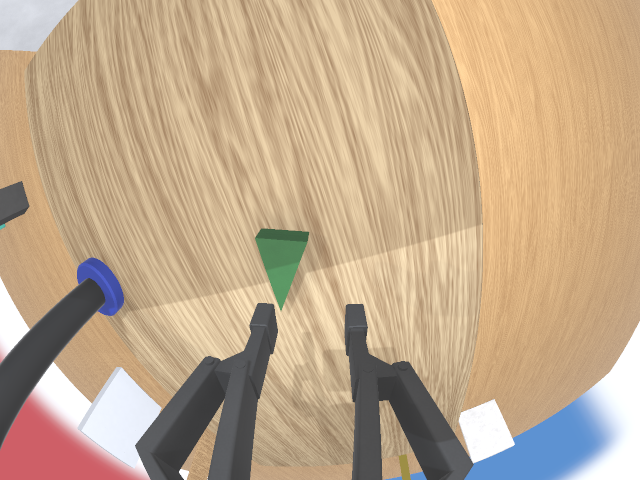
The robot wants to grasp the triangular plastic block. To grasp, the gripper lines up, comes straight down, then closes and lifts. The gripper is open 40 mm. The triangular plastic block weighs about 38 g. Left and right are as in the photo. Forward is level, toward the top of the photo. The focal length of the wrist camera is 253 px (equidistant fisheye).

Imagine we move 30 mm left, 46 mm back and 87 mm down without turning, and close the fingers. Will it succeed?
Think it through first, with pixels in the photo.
Open fingertips: [265, 294] and [305, 295]
Their height above the table: 18 mm
Way in: clear.
The fingers overlap it by 6 mm from their tips.
Width at the pads: 14 mm
Once gripped, the pads press on it about 15° from head-on.
Weight: about 38 g
Center of mass: [282, 260], 34 mm horizontally from the middle of where it's gripped
The pads can hold that.
Answer: Yes.
